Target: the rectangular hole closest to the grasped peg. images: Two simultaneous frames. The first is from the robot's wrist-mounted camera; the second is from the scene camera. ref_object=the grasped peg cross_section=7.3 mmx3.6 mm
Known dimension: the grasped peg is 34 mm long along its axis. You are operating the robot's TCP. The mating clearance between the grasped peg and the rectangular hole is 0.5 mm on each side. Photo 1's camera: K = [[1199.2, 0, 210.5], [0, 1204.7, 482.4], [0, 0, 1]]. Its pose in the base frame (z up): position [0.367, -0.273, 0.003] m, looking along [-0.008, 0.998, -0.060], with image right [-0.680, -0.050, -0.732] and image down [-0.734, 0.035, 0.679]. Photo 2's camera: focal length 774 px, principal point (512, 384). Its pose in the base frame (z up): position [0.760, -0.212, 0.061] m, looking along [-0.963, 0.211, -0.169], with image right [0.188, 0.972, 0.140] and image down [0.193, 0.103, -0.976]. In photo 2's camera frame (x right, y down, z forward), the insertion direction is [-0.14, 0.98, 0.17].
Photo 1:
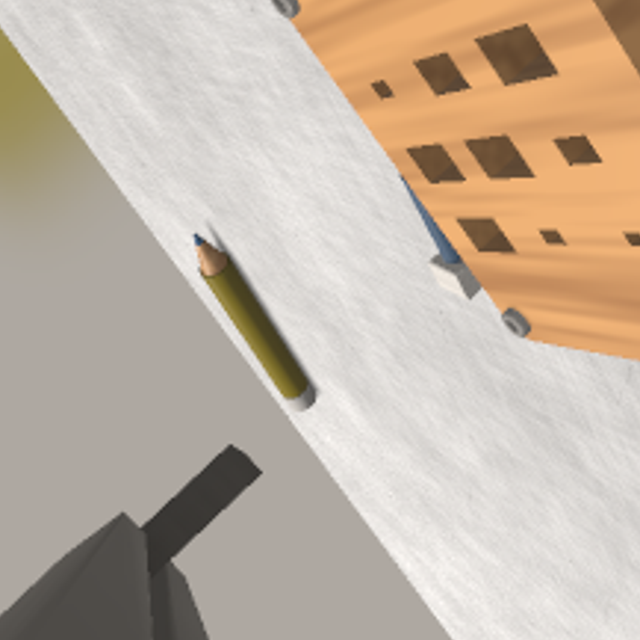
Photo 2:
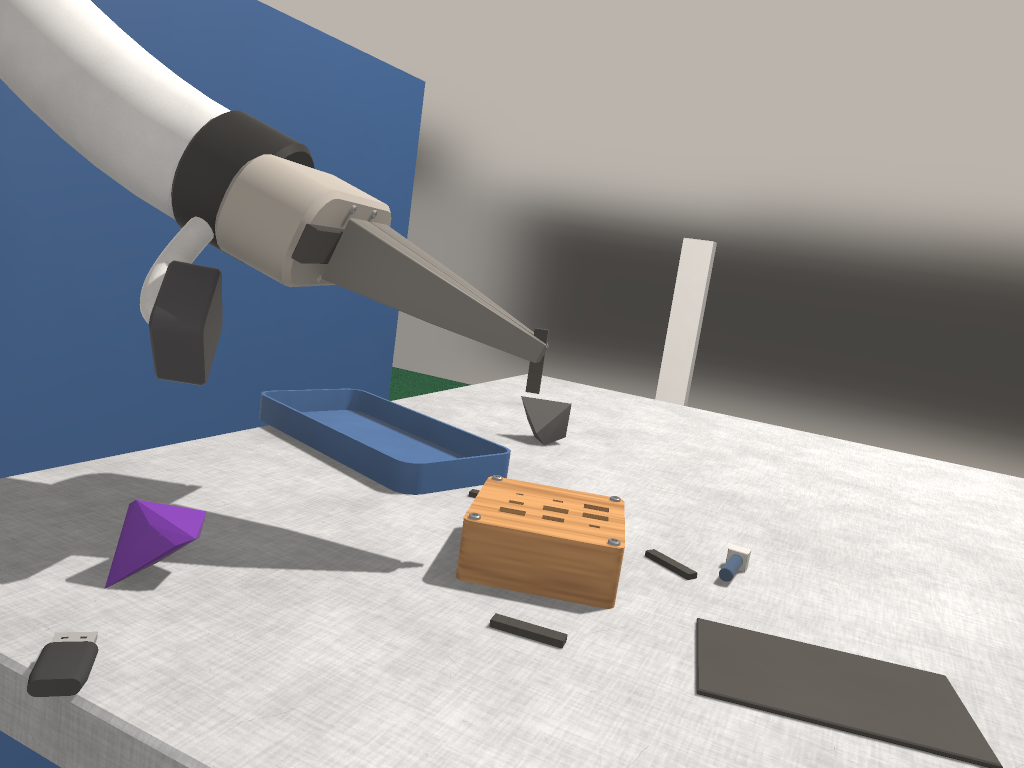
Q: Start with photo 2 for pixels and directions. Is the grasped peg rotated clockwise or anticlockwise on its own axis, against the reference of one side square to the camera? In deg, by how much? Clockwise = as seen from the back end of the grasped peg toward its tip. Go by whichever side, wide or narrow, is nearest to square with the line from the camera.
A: Can't tell exactly from this view: somewhere between 28.0° clockwise and 7.0° anticlockwise. A closer look or another angle would help.

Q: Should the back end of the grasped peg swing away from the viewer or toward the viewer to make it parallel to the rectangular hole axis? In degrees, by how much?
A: toward, 0.3°
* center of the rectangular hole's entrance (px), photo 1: (577, 150)
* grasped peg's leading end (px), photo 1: (246, 458)
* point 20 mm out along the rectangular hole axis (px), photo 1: (472, 248)
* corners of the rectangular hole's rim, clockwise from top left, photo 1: (552, 139), (585, 135), (603, 162), (569, 165)
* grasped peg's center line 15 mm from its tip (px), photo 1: (164, 535)
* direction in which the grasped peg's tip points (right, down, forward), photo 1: [0.73, -0.68, 0.06]
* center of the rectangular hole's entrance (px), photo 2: (516, 502)
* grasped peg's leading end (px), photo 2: (532, 392)
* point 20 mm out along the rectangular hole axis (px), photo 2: (521, 467)
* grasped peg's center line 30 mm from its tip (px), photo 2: (540, 337)
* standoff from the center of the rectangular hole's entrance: 62 mm
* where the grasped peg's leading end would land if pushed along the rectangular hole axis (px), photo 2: (516, 502)
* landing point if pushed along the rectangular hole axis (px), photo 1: (576, 149)
